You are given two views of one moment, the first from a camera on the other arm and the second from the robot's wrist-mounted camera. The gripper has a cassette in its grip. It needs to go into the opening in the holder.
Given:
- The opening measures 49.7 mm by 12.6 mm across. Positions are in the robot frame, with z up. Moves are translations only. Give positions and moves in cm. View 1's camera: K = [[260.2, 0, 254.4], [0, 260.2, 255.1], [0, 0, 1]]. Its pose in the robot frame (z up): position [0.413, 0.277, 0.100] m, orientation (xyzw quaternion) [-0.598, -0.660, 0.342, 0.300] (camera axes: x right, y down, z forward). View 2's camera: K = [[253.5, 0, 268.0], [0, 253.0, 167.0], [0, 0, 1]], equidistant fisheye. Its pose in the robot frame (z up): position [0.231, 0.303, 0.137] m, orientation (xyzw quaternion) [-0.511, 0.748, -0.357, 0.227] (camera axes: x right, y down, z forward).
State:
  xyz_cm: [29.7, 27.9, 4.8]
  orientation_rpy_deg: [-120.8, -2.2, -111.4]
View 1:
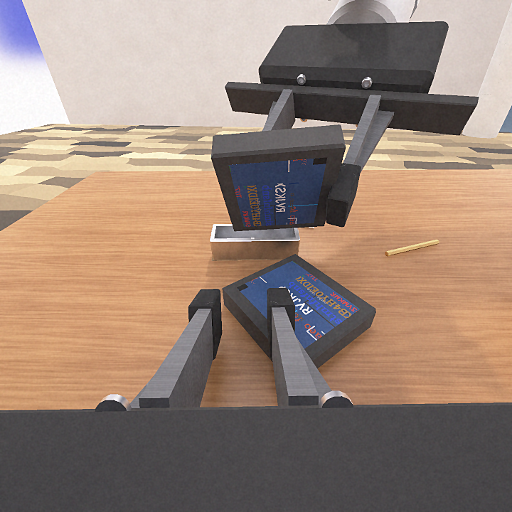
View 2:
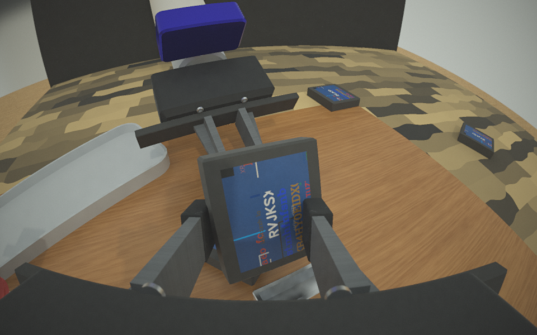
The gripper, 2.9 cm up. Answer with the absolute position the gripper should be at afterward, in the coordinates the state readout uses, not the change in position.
[29.7, 27.9, 7.7]

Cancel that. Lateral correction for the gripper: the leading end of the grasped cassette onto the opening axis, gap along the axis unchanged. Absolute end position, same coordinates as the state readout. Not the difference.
[28.9, 26.5, 4.9]

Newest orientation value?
[-120.8, -2.2, -111.4]
